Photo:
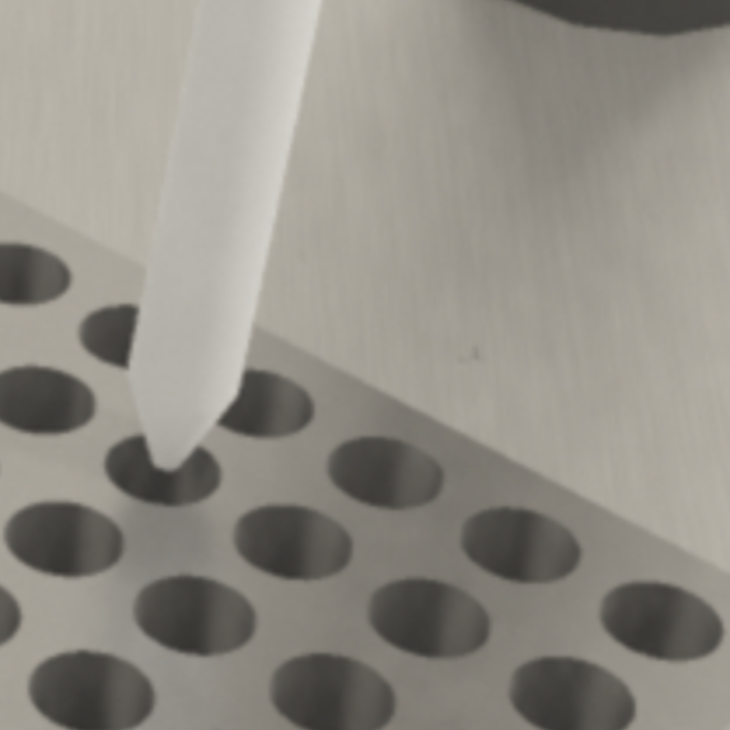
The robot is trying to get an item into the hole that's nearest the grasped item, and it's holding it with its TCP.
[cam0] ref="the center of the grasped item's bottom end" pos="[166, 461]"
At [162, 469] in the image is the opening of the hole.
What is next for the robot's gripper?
Tilt the item's rear end 4° to the near side, pivoting on its tip. Move the item 0.0009 m to the near side. Then slide it straight in.
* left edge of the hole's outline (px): [104, 460]
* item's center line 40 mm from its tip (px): [240, 96]
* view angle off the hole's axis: 53°
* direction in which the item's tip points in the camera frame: [-0.08, 0.81, 0.58]

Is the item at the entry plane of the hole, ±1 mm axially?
yes
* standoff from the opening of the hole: 0.0002 m
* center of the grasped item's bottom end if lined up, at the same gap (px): [163, 467]
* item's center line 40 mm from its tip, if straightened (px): [223, 108]
